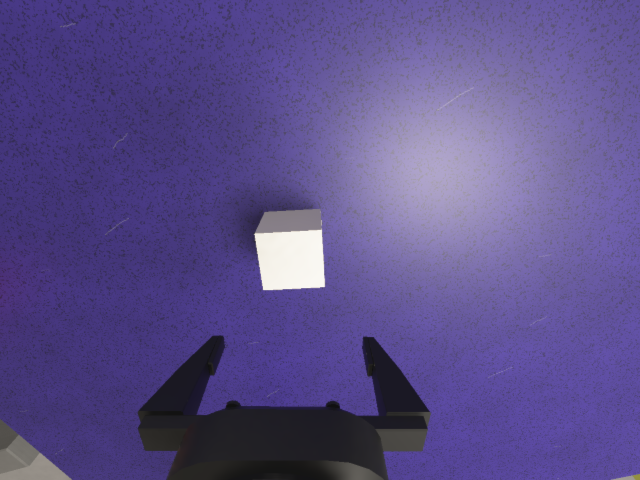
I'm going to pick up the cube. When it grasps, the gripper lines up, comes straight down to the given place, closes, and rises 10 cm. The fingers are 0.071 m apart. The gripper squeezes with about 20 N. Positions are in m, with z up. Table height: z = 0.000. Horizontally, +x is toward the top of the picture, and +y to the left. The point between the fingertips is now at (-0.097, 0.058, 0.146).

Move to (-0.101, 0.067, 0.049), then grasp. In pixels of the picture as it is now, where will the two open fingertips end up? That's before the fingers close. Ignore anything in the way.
(245, 258) and (333, 259)

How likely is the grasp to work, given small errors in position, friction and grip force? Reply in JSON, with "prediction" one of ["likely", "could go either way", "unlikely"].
{"prediction": "could go either way"}

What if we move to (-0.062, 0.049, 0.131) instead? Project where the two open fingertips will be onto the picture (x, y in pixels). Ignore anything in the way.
(240, 265) and (379, 267)

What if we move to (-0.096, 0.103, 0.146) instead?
(136, 339) and (275, 340)

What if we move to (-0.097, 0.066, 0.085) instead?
(235, 278) and (338, 279)

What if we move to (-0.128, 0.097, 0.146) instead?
(160, 384) and (288, 385)

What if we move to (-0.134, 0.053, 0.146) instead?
(241, 391) and (367, 392)

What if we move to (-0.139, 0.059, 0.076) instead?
(253, 319) and (344, 320)

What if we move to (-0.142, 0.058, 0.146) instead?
(234, 401) and (358, 401)

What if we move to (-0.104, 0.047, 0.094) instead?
(261, 293) and (366, 294)
